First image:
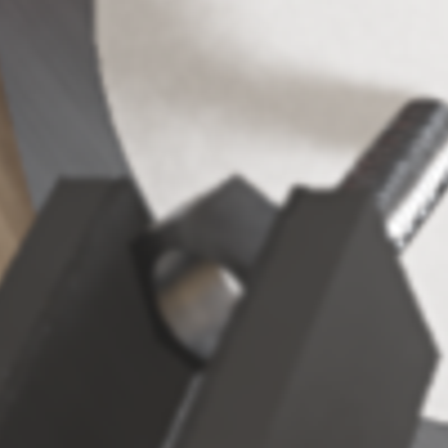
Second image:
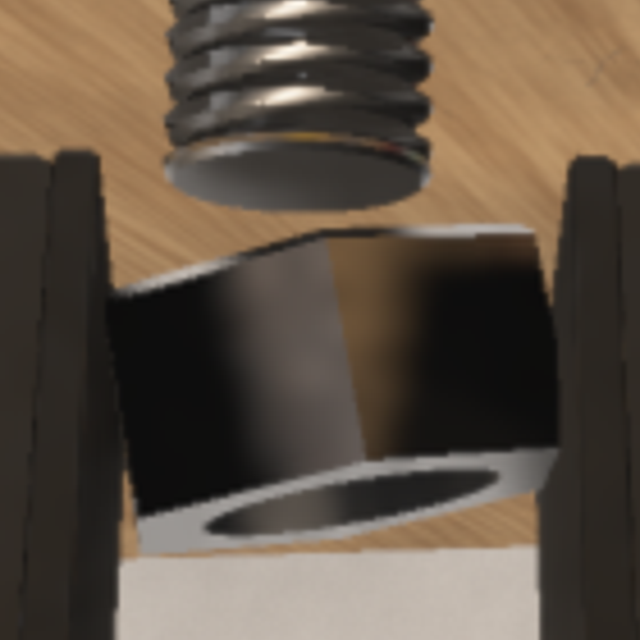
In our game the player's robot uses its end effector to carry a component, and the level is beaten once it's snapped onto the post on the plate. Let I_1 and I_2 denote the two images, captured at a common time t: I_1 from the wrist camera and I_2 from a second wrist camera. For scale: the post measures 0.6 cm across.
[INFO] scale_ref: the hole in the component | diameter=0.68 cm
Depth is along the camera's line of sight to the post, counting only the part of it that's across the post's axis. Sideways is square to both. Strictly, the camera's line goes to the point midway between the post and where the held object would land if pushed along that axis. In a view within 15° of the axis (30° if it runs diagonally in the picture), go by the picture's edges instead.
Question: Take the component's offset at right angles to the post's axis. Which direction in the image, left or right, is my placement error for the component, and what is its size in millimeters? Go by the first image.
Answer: Left, 3.3 mm

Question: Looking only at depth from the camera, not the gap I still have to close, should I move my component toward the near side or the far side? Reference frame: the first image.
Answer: Toward the far side.

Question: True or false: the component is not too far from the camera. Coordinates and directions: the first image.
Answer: True

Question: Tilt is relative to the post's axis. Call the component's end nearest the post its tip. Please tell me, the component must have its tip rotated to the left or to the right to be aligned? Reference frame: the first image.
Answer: To the left.

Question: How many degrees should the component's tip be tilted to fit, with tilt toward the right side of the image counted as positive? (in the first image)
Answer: -8°

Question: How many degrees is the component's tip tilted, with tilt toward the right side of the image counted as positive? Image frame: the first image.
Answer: 8°
